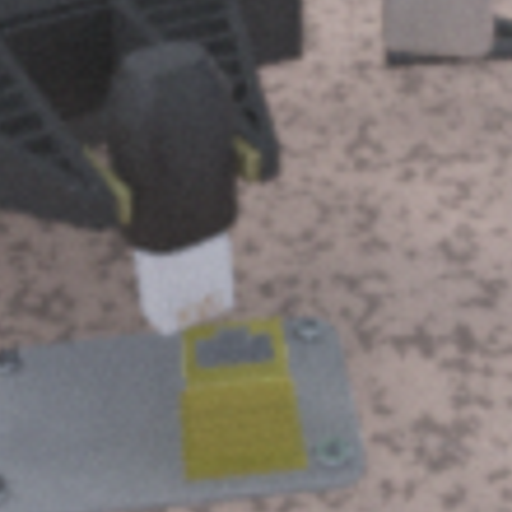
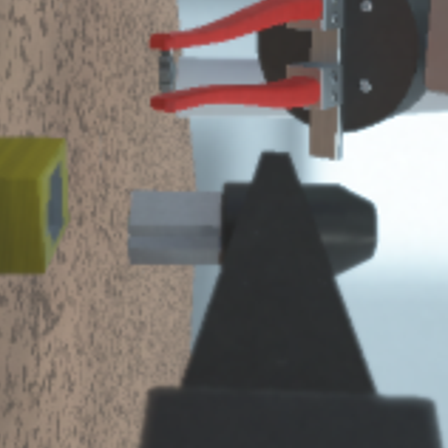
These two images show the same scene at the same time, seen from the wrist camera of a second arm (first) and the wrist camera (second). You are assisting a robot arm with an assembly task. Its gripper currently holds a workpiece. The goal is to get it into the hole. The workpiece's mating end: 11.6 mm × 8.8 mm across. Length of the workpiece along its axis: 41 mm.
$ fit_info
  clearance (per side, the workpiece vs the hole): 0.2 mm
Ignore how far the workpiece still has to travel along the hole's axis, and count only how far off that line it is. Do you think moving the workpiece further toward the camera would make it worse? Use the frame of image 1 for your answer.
Yes
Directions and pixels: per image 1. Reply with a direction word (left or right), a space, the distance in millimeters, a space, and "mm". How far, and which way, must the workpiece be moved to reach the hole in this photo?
right 6 mm
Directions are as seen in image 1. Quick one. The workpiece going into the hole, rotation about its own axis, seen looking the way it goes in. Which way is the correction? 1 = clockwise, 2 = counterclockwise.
1
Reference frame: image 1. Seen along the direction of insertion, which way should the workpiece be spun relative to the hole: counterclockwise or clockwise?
It should be spun clockwise.
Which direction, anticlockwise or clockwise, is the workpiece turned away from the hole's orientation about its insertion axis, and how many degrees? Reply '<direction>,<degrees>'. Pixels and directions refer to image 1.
anticlockwise,27
